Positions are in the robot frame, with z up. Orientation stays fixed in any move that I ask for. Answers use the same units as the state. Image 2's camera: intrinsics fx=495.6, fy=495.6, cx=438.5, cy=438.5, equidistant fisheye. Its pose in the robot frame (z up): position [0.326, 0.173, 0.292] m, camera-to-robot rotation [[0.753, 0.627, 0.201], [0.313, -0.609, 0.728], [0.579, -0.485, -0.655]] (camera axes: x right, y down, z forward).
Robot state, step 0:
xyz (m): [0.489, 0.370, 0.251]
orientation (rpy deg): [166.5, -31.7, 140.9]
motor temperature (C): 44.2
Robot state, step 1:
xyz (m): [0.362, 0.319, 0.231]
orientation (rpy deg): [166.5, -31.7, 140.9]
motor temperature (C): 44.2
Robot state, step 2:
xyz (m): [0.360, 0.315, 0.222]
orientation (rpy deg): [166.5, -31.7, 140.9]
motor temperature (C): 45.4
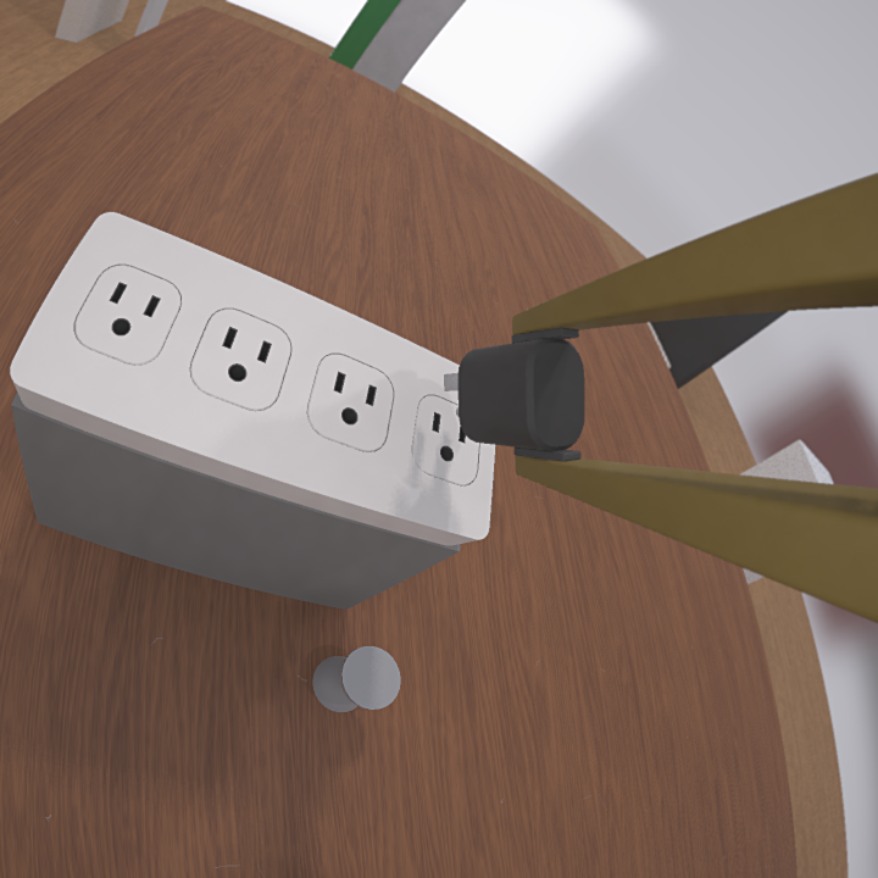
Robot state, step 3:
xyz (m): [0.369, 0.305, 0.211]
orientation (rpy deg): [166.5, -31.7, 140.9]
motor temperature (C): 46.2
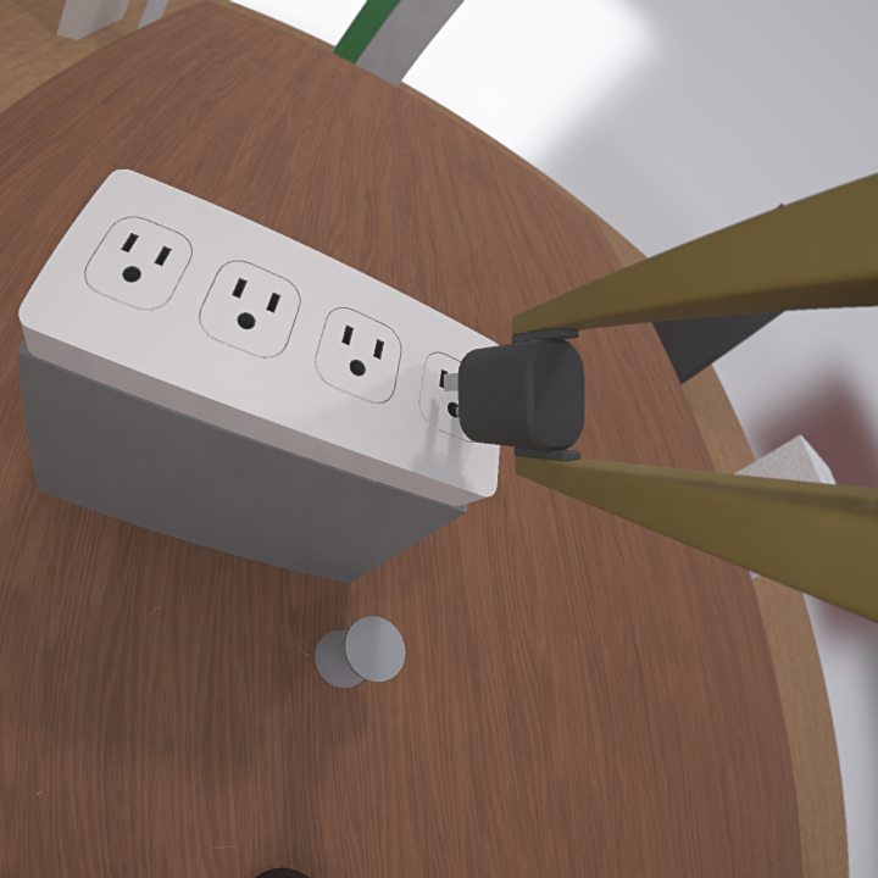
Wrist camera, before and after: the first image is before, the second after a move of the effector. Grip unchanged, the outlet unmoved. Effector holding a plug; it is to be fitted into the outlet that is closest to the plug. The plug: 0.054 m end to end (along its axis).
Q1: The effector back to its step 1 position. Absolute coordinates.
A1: [0.362, 0.319, 0.231]
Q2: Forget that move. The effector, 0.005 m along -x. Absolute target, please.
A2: [0.364, 0.305, 0.211]
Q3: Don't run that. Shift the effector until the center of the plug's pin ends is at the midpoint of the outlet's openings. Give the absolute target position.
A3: [0.368, 0.308, 0.208]
